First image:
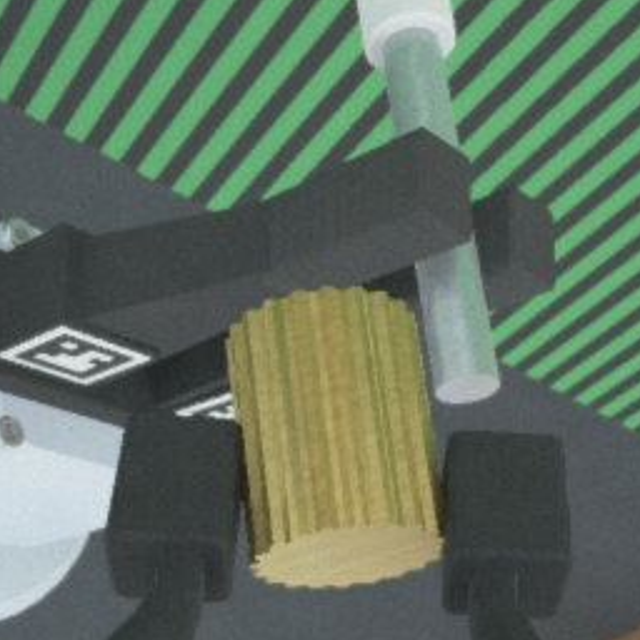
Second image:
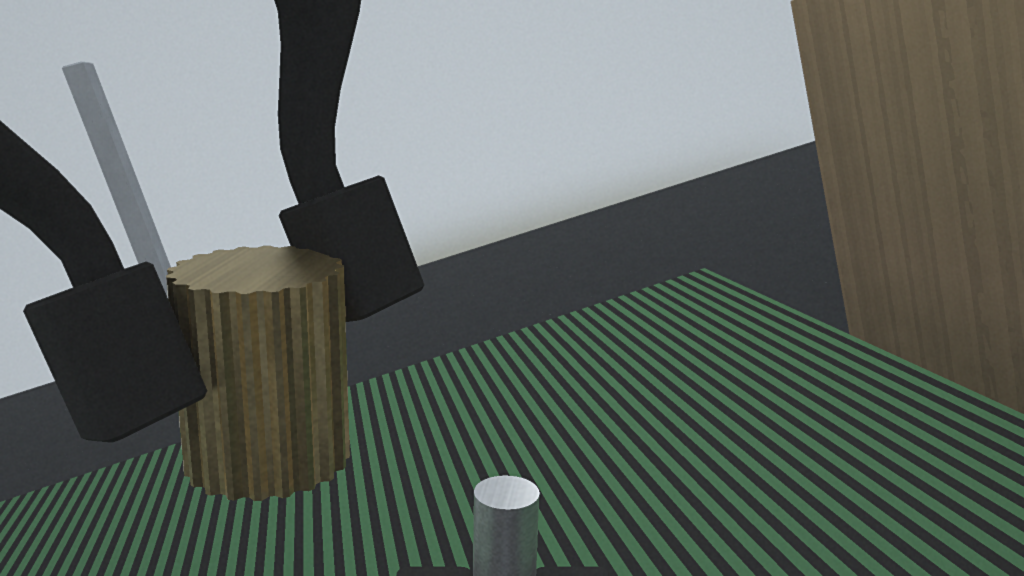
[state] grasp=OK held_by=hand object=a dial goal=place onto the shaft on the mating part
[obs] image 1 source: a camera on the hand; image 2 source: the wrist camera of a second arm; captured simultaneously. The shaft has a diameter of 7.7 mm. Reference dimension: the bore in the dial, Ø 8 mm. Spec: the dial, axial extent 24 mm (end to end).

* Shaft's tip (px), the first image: (467, 389)
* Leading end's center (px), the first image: (321, 334)
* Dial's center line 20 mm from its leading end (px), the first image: (345, 521)
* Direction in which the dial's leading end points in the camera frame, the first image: [-0.12, -0.95, 0.29]
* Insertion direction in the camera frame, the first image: [-0.12, -0.95, 0.29]
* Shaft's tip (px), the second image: (506, 491)
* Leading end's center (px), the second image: (268, 459)
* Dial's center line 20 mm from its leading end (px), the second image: (258, 299)
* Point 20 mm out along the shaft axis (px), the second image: (510, 331)
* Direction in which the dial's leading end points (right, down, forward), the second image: [-0.02, 0.96, 0.30]
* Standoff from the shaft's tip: 2.4 mm
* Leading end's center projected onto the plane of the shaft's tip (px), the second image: (269, 477)
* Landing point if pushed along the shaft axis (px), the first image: (318, 312)

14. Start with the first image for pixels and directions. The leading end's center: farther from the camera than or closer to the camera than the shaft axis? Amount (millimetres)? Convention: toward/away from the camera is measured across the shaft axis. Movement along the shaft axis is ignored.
Closer, 24.3 mm

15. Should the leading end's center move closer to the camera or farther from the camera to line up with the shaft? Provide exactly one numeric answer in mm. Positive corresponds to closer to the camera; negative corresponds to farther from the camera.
-24.3

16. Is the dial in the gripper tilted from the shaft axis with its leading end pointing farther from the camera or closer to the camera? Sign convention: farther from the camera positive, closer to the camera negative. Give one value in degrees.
0.0

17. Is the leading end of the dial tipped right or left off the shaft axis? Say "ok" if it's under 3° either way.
ok

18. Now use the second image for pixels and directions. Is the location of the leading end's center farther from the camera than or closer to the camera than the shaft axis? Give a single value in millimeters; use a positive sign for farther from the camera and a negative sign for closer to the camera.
+6.0

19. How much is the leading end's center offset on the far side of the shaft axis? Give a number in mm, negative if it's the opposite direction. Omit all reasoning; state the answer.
+6.0
